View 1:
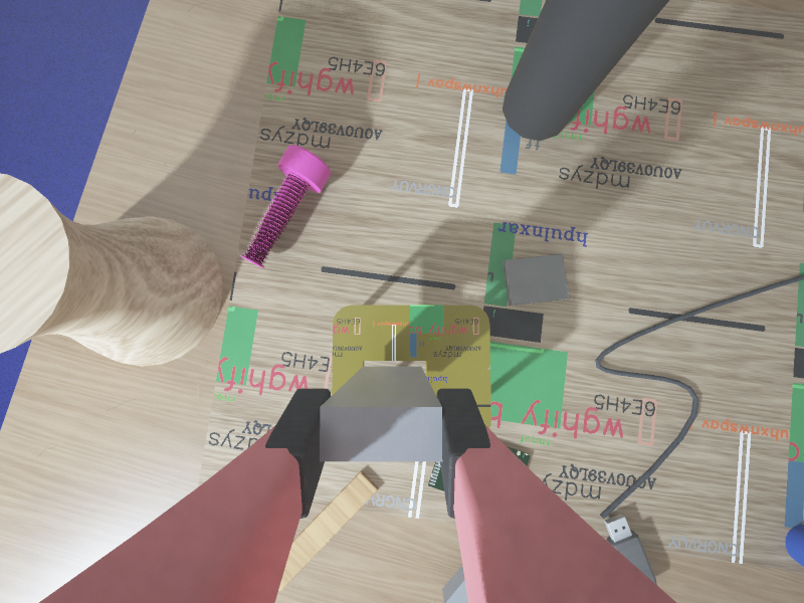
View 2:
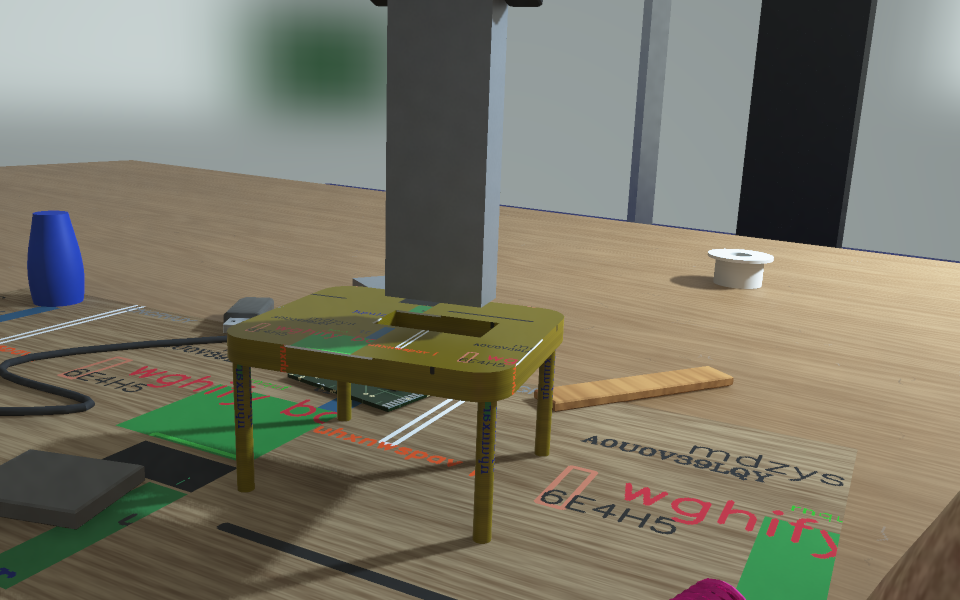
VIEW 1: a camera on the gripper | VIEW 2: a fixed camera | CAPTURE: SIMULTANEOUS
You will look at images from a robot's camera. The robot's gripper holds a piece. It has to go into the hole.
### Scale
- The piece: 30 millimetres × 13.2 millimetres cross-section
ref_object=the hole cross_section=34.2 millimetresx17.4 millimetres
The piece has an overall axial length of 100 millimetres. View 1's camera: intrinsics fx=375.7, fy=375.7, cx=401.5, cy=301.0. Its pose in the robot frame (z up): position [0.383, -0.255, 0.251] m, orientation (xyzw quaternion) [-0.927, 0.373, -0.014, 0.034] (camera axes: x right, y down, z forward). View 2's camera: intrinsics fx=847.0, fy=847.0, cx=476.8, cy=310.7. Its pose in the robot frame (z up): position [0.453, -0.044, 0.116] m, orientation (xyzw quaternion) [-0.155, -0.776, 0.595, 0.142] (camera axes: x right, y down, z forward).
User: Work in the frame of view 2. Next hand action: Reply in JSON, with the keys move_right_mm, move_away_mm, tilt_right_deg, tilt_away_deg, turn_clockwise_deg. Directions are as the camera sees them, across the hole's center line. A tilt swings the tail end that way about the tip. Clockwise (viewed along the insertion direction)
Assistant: {"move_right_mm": -1.1, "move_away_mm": 0.5, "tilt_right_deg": 0, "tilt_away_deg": 0, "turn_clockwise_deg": 0}
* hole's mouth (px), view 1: (394, 377)
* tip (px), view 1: (392, 379)
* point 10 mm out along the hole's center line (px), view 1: (394, 379)
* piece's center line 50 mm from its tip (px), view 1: (388, 396)
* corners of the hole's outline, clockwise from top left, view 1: (362, 360), (426, 360), (426, 393), (362, 393)
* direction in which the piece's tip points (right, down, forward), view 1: [0.00, 0.07, 1.00]
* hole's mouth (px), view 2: (436, 323)
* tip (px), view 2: (440, 297)
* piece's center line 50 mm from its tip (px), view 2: (445, 124)
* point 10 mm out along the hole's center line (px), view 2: (436, 290)
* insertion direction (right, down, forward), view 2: [-0.03, 0.97, 0.25]
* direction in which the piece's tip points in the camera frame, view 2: [-0.04, 0.97, 0.25]
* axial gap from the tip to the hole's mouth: 0.0082 m
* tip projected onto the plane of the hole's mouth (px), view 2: (439, 323)
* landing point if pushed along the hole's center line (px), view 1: (392, 377)
